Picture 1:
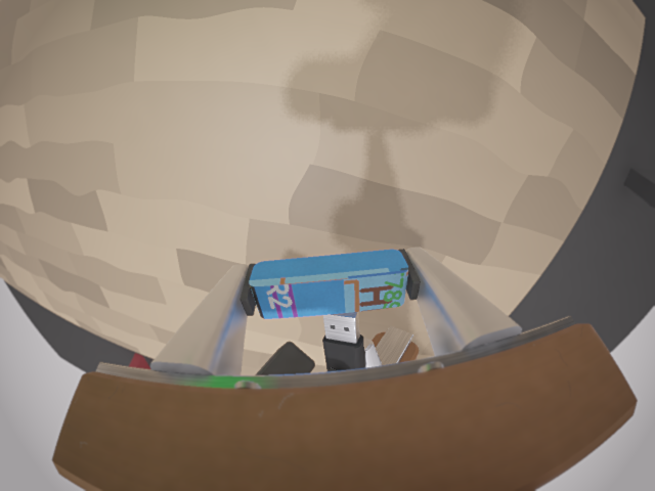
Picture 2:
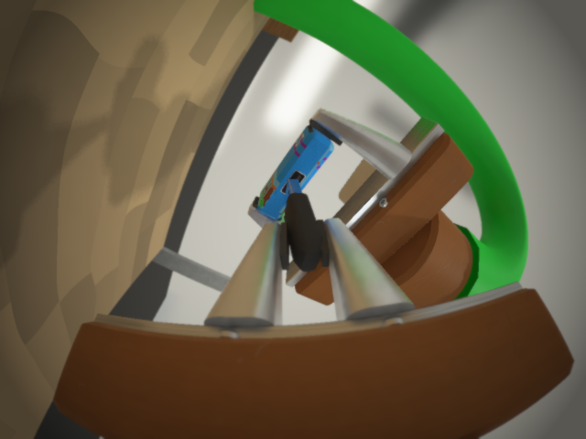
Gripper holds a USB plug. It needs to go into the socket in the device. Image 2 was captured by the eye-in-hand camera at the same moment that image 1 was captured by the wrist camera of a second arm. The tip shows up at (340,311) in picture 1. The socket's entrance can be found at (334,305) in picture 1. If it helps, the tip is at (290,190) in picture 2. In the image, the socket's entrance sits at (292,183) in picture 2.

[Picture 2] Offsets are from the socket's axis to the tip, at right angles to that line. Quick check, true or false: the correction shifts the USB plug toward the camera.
True

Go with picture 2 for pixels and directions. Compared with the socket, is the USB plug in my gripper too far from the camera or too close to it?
It's too far from the camera.

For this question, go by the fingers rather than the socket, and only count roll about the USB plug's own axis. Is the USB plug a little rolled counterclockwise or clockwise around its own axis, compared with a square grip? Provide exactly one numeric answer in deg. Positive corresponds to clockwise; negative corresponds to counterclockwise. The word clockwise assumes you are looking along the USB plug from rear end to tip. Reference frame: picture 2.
15

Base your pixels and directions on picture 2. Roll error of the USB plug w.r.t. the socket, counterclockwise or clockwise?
counterclockwise

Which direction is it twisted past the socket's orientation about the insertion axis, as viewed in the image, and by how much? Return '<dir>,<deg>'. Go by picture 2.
counterclockwise,24

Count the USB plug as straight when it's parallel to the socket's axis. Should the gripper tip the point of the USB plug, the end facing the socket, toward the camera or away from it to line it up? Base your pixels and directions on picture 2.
Away from it

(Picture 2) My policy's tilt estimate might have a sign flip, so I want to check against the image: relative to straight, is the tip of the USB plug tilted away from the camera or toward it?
The tip is tilted toward the camera.

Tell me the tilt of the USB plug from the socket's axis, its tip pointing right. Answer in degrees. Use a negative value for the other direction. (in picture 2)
-8

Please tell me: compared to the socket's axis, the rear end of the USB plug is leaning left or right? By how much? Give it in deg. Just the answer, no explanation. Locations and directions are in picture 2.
8 degrees right
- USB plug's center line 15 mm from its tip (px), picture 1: (343,343)
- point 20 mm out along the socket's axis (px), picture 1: (338,341)
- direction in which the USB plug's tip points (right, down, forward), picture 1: [-0.09, -0.93, -0.36]
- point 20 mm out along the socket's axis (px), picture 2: (293,207)
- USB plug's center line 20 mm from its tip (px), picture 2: (299,219)
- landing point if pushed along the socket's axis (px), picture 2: (290,186)
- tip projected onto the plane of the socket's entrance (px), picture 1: (340,304)
